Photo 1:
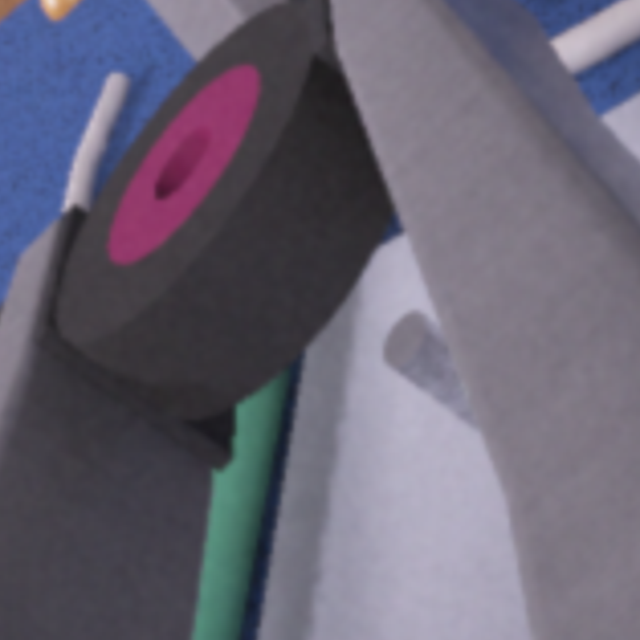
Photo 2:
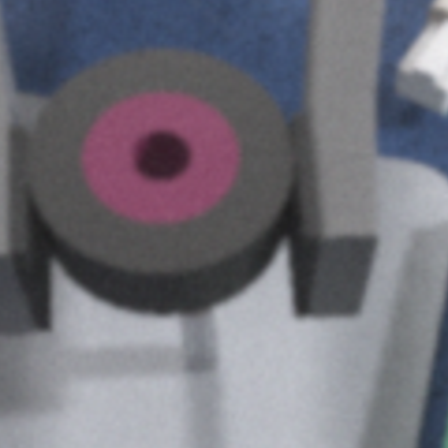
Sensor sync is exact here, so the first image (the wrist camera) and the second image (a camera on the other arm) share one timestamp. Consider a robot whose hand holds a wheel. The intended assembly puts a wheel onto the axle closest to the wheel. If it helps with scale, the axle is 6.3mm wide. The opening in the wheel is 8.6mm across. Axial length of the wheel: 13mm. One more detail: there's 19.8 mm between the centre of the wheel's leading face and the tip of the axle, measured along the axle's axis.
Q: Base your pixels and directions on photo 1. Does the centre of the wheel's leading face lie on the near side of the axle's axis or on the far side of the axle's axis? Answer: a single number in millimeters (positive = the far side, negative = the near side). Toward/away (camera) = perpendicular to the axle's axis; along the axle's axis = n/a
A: -5.1

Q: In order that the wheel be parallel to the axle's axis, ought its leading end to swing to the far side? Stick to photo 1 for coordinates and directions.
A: yes
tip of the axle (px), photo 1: [404, 338]
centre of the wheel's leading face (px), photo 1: [286, 239]
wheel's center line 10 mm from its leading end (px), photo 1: [207, 179]
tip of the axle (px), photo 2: [195, 302]
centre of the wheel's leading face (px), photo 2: [166, 209]
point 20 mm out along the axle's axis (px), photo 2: [187, 230]
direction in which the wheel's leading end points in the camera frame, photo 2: [-0.02, 0.34, 0.94]
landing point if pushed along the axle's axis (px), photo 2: [176, 282]
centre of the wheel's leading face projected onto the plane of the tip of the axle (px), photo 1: [431, 349]
